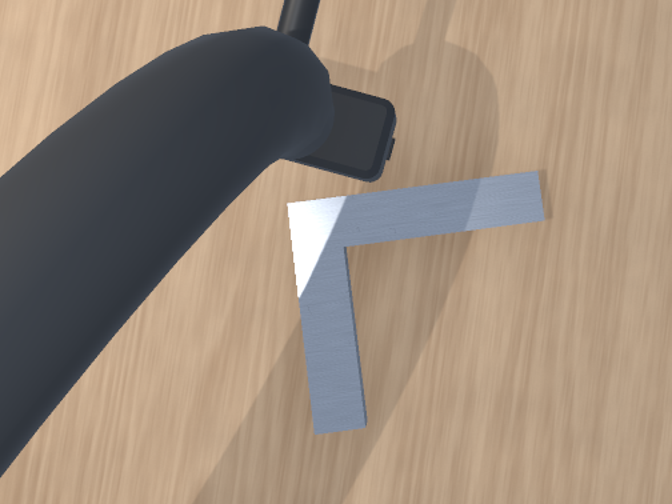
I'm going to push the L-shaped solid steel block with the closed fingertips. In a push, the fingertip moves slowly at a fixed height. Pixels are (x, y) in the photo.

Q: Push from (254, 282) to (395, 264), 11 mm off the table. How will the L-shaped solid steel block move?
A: It slides along with almost no turn.
